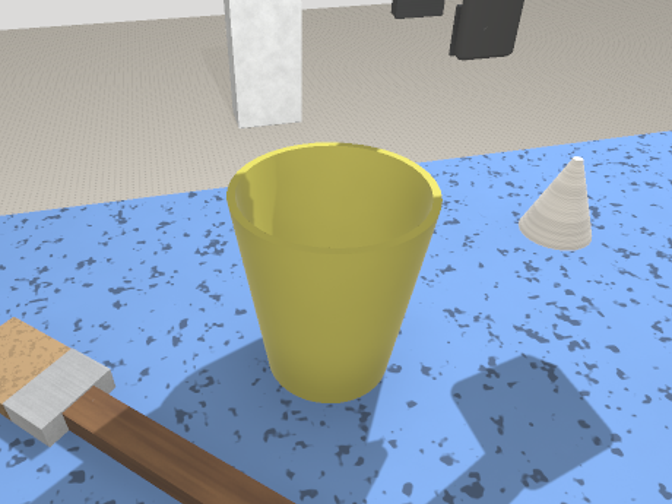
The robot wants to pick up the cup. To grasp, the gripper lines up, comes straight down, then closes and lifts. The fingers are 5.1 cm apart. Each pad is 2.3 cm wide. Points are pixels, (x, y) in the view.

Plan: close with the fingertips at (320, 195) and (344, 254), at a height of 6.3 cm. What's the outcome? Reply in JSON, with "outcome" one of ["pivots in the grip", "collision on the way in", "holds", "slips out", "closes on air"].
{"outcome": "holds"}
